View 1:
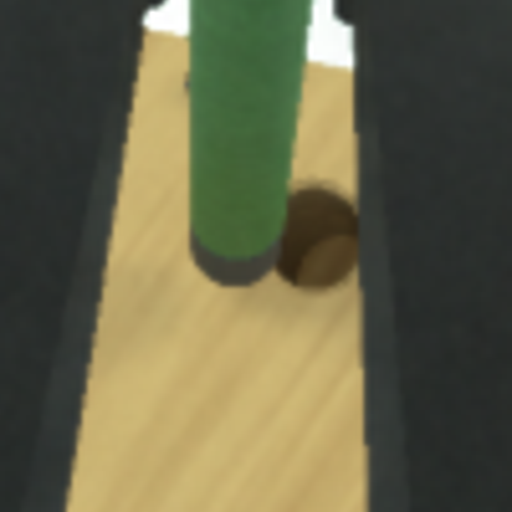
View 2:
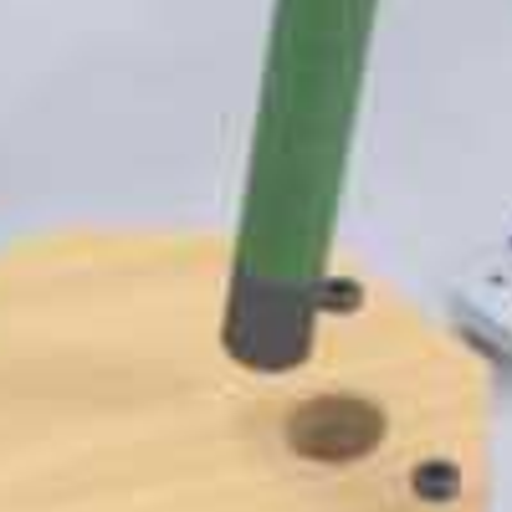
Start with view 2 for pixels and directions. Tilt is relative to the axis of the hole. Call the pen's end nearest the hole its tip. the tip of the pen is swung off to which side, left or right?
left
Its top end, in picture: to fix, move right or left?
left
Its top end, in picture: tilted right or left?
right
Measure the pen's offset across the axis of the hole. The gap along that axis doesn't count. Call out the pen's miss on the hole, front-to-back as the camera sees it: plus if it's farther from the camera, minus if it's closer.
+2.8 mm
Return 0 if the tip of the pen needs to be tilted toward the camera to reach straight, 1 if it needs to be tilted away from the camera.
0
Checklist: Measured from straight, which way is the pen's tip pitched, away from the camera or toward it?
The tip is pitched 2.7° away from the camera.
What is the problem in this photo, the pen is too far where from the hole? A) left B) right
A
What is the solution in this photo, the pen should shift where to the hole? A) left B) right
B
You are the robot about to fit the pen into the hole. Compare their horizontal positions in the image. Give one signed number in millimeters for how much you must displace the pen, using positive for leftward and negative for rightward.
-6.6 mm
